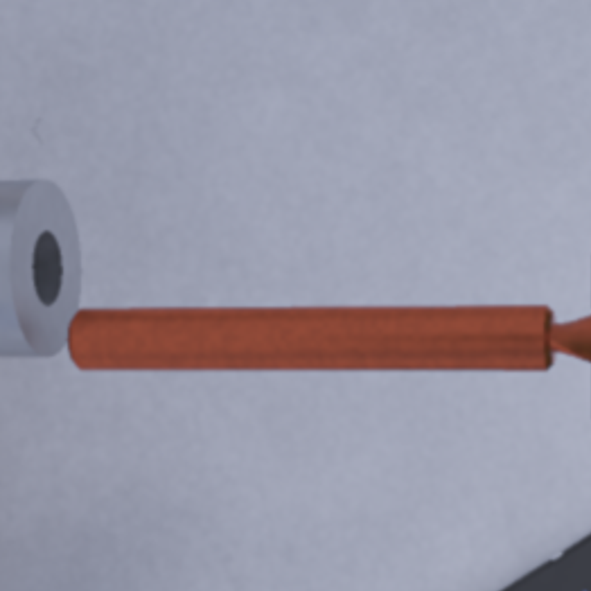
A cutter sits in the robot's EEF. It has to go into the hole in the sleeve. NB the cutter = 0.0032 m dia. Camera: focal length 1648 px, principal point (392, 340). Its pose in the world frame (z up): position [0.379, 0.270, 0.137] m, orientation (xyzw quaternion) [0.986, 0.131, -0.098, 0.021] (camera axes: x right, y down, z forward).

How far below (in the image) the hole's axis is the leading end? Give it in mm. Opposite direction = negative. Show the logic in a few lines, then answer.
Leading end at (76, 339), hole at (47, 268)
Gap along the axis ≈ 1.5 mm
Pushed straight in, it lands at (49, 339)
Its miss has a component of 71.0 px toward the bottom of the picture
Scale that way ≈ 19.85 px/mm
Offset = 71.0 / 19.85 = 3.6 mm
=> 3.6
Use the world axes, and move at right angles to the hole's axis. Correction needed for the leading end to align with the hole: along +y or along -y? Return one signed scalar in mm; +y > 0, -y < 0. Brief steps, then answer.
Move toward the bottom of the picture ≈ -3.6 mm, along [0.27, -0.96, -0.01]
Move to the far side ≈ -0.1 mm, along [0.00, 0.01, -1.00]
y: -3.6 × -0.96 + -0.1 × 0.01 = 3.5 mm
=> 3.5
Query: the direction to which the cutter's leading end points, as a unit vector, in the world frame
[-0.96, -0.27, 0.00]
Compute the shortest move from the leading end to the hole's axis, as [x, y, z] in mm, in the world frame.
[-1.0, 3.4, 0.1]
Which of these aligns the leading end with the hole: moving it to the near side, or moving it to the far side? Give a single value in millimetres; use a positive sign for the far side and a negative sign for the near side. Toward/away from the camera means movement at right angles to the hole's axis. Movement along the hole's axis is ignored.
-0.1
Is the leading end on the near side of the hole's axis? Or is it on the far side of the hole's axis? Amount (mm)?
far side, 0.1 mm
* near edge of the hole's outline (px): (32, 267)
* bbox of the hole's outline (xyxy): [32, 230, 62, 306]
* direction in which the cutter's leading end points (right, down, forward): [-0.98, 0.00, 0.20]
